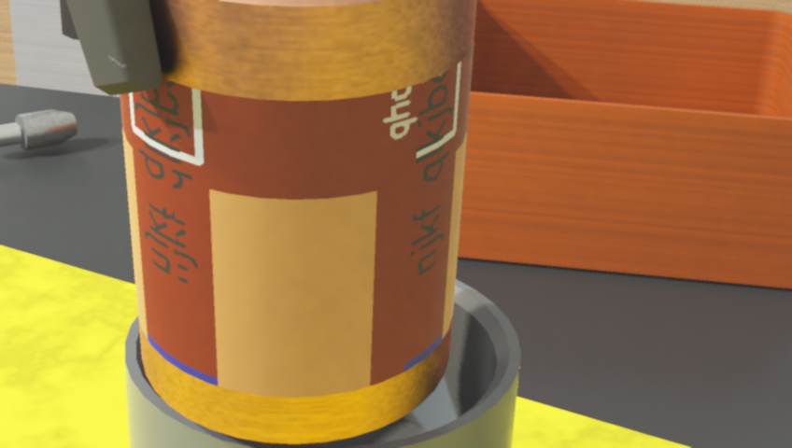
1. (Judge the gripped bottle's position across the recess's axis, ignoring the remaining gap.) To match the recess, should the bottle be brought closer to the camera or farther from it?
Farther
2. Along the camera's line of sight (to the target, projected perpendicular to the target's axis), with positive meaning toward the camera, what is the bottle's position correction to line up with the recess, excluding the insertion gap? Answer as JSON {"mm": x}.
{"mm": -10.1}
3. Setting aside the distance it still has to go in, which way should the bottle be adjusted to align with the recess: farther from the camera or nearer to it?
Farther
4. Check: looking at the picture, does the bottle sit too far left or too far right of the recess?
Too far left
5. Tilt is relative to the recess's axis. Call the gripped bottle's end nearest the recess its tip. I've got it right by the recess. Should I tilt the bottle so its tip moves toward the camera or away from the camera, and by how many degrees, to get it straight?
Tip toward the camera, 6°
